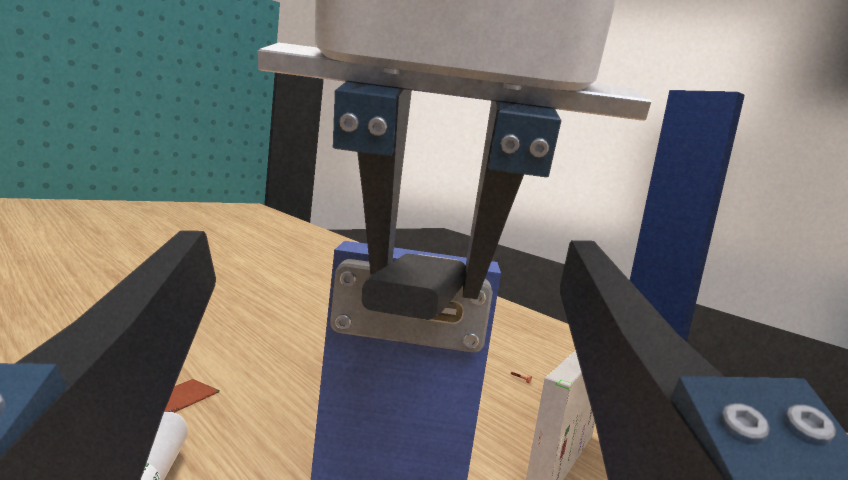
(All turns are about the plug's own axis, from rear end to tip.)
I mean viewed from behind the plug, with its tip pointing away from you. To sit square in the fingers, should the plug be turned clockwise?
yes

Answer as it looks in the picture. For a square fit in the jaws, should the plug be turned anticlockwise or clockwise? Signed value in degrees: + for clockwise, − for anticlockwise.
+3

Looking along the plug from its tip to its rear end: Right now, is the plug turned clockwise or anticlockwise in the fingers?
clockwise
